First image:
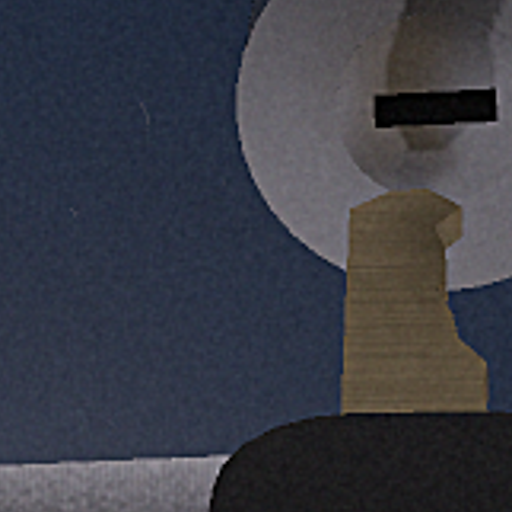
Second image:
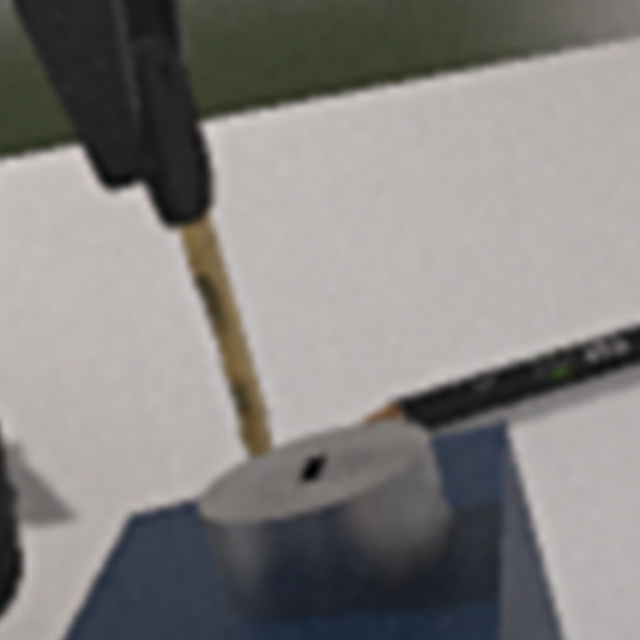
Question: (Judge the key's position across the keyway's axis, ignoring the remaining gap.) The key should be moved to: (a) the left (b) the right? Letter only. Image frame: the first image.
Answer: b
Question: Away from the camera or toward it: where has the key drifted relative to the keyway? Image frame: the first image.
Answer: Away from it
